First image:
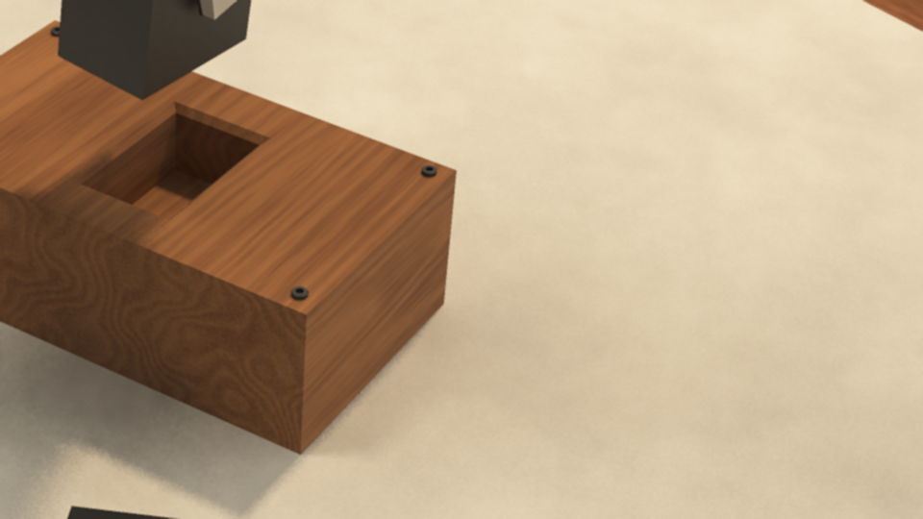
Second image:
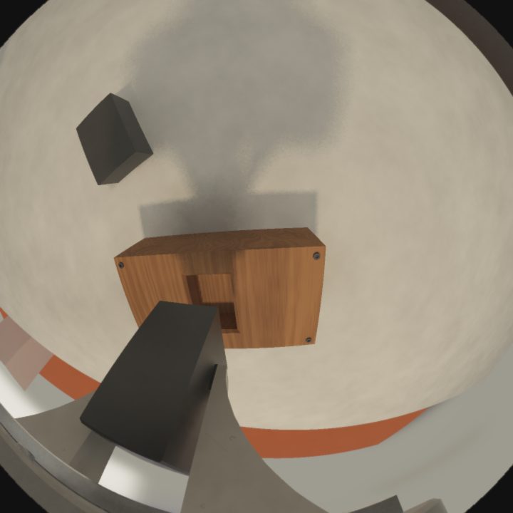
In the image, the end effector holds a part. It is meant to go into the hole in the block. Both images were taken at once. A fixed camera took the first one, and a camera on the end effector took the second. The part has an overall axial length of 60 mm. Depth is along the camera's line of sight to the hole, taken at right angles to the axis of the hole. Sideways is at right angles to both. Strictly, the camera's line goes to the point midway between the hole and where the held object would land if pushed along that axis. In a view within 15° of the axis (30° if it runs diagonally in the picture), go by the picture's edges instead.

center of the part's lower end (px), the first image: (153, 50)
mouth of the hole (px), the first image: (172, 158)
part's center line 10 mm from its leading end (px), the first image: (157, 15)
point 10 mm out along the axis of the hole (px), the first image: (171, 126)
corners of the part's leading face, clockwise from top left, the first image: (62, 58), (164, 3), (241, 41), (142, 100)
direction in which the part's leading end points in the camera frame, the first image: [-0.18, 0.79, 0.59]
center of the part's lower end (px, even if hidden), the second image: (196, 337)
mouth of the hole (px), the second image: (212, 306)
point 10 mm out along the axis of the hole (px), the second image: (208, 315)
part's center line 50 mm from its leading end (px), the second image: (156, 435)
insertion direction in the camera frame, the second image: [0.00, -0.36, 0.93]
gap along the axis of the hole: 37 mm
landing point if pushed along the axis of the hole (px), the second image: (210, 296)
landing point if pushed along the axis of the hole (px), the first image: (155, 169)

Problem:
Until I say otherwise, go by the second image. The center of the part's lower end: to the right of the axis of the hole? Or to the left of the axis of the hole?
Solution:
left

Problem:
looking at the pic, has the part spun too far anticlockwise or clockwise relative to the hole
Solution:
clockwise

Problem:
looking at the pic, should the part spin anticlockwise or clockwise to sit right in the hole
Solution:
anticlockwise

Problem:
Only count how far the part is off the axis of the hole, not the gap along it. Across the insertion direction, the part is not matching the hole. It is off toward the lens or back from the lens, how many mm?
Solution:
Toward the lens, 6 mm.

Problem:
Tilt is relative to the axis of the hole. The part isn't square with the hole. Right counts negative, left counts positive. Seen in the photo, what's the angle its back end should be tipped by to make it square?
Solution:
-4°

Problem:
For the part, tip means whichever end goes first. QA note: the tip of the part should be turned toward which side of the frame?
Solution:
Left

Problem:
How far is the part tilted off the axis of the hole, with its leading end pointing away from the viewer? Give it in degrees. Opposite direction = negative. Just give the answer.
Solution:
-4

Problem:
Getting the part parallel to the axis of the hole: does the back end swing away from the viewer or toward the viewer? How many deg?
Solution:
toward, 4 degrees

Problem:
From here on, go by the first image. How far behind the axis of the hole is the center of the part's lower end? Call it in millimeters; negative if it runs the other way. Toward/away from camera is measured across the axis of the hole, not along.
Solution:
-5

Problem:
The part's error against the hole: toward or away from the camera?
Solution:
Toward
